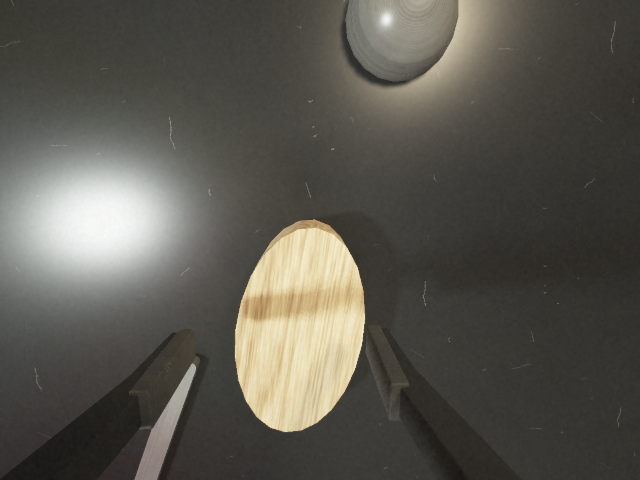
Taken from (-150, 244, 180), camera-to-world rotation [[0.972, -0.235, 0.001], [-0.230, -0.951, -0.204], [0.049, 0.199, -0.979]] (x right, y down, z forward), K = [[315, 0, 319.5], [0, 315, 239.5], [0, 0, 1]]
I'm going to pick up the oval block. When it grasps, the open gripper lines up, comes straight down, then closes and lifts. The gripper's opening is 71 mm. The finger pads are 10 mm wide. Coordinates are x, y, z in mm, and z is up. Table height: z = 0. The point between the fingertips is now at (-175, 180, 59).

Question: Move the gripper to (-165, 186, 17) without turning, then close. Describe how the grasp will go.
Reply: It's held firmly, and lifts cleanly.

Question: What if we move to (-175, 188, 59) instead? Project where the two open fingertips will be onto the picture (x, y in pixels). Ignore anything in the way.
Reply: (189, 326) and (362, 323)
